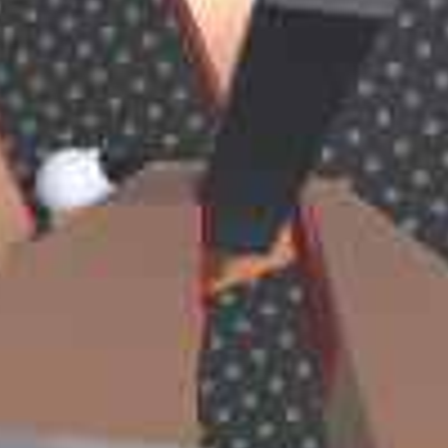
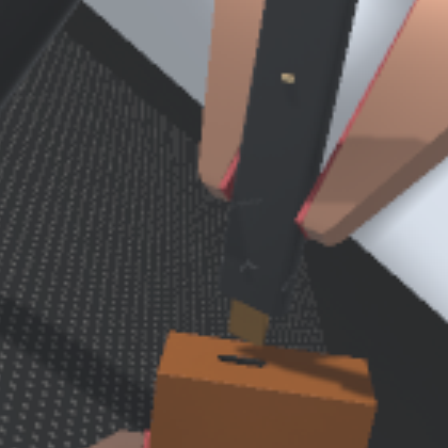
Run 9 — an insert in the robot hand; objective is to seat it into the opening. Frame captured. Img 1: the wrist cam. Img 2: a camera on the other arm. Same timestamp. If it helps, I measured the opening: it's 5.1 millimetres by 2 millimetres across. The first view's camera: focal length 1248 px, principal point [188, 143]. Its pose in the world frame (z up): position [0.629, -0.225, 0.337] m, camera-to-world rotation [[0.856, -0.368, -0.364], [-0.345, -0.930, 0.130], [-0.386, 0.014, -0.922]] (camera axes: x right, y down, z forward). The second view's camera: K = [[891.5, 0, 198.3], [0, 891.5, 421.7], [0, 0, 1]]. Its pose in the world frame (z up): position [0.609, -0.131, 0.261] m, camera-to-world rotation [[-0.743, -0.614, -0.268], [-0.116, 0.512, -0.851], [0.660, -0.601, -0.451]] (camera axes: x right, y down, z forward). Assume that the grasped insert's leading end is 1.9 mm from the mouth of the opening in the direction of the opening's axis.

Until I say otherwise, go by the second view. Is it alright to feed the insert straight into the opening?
Not yet. Swing the insert's tail end 15° farther from the camera, pivoting on its tip. Roll it 28° counterclockwise, as seen from its tail end. Move the insert 2.4 mm closer to the camera. Then push it straight in.
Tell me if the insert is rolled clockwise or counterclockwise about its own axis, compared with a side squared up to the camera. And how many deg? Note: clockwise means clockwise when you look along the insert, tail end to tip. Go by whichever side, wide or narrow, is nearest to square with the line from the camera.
Unclear from this view: somewhere between 46° clockwise and 9° clockwise. I'd look again from closer, or from another side.
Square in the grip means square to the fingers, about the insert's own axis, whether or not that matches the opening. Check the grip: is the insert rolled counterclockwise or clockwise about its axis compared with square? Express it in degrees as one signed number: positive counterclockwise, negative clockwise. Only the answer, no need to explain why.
0
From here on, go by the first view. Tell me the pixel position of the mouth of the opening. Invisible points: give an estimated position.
[209, 229]
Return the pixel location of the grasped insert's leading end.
[222, 252]
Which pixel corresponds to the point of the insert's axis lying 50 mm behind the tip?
[317, 18]
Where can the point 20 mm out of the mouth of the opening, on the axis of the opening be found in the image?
[263, 217]
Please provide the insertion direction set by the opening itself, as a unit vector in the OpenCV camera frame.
[-0.20, 0.12, 0.97]
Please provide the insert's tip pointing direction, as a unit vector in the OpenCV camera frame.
[-0.08, 0.35, 0.93]
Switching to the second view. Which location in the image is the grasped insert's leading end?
[245, 336]
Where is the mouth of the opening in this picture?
[242, 360]
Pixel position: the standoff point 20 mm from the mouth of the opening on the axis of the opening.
[271, 174]
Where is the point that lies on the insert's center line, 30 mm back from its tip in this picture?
[298, 62]
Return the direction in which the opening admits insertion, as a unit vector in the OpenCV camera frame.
[-0.13, 0.89, 0.45]
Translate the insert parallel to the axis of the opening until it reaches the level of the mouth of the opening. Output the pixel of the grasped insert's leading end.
[243, 352]
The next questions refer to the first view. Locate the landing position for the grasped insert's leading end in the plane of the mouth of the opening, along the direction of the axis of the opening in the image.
[217, 252]
